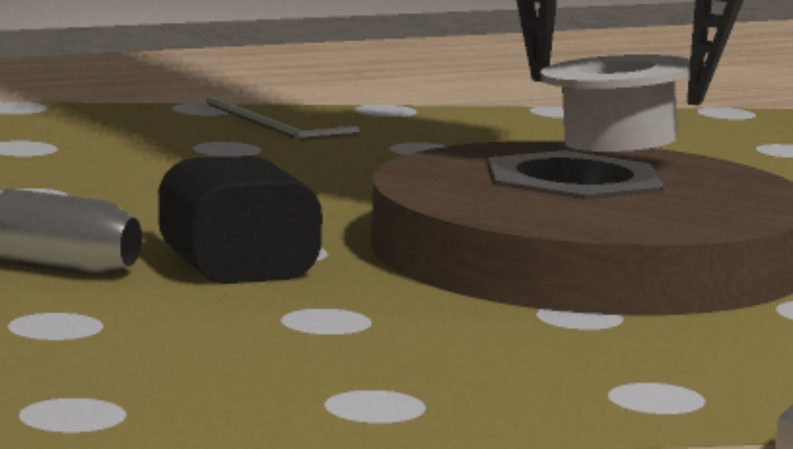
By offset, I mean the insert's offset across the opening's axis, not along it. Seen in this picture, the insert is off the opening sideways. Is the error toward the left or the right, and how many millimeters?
Toward the right, 11.5 mm
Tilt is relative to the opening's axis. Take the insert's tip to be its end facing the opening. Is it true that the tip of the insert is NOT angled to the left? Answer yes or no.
yes
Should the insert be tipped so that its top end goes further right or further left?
right
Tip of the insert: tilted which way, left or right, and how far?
7° to the right
